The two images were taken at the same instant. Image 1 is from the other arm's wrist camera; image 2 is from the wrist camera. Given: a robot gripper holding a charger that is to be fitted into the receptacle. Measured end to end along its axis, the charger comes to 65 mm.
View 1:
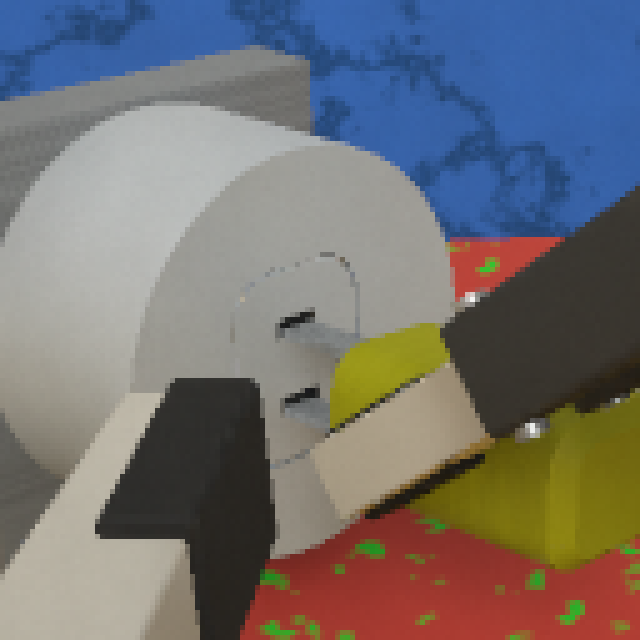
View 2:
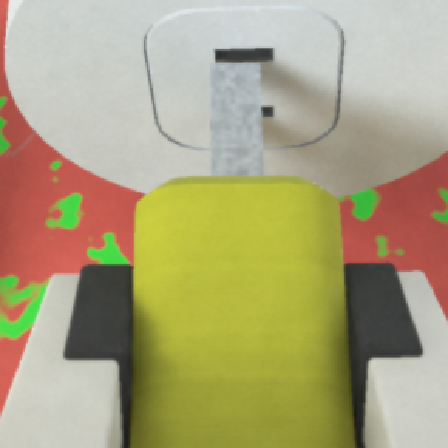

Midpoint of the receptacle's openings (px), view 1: x=298, y=362
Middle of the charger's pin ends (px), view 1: x=297, y=367
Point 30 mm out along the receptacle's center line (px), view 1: x=437, y=414
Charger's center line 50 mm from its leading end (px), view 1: x=541, y=458
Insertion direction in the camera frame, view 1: [-0.80, -0.28, 0.54]
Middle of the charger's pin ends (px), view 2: x=234, y=93
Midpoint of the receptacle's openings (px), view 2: x=245, y=84
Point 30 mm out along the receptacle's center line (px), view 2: x=248, y=286
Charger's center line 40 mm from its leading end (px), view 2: x=239, y=373
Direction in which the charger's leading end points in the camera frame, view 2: [-0.01, -0.90, 0.43]
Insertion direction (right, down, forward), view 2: [0.00, -0.90, 0.43]
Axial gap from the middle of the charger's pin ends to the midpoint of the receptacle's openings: 1.4 mm
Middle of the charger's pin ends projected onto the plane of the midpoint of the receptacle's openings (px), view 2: x=234, y=85
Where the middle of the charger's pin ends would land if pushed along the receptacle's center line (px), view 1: x=291, y=365

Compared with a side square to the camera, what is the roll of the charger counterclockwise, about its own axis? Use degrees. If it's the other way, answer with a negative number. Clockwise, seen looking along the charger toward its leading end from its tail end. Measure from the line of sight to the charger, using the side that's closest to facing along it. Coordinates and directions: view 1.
29

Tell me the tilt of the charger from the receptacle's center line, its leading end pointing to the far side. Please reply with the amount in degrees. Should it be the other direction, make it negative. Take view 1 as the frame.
0

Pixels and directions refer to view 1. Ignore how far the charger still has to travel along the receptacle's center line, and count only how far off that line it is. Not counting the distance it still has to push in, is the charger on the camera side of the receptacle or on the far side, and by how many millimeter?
On the camera side, 1.3 mm.

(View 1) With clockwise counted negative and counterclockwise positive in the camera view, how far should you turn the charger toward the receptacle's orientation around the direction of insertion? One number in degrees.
+3°

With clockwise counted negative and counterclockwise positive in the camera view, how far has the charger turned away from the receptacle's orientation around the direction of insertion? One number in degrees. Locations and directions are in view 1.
-3°

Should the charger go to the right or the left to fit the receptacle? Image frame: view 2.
It should go to the right.

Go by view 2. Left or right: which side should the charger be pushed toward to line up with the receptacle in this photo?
right
